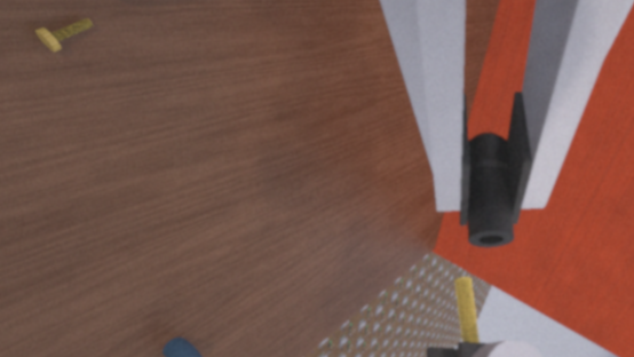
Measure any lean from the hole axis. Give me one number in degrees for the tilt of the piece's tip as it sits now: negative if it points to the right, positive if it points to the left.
+5°

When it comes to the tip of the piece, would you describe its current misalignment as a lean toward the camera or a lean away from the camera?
Away

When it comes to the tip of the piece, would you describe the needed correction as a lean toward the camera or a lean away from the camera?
Toward

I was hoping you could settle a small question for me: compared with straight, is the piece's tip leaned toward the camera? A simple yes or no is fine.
No

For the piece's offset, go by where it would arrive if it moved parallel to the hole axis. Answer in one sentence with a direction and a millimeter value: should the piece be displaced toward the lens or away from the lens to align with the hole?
It should be displaced 7 mm toward the lens.

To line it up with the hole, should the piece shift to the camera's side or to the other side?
the camera's side

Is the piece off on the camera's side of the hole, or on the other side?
the other side

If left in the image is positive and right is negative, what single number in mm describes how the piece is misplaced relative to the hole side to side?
+7 mm

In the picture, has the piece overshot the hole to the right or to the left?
It has overshot to the left.

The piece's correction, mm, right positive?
7 mm
